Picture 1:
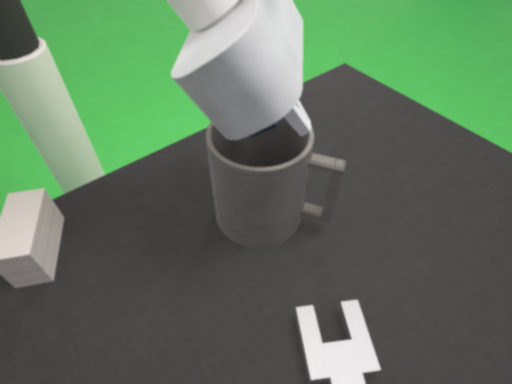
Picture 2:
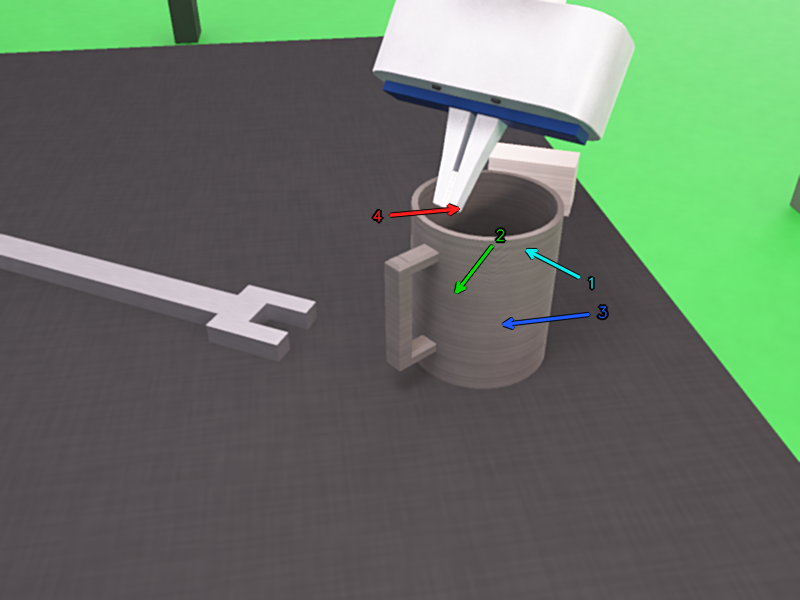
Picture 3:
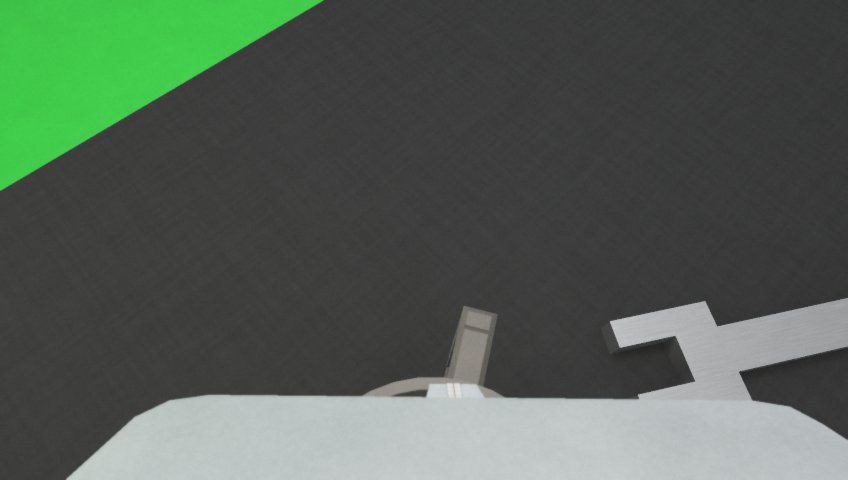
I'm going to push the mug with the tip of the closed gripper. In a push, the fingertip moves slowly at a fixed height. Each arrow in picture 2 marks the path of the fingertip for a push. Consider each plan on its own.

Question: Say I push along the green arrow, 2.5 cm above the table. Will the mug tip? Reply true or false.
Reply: false

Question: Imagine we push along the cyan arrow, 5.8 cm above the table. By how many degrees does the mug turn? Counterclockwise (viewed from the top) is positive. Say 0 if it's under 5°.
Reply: 25

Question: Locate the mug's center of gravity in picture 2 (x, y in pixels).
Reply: [474, 291]
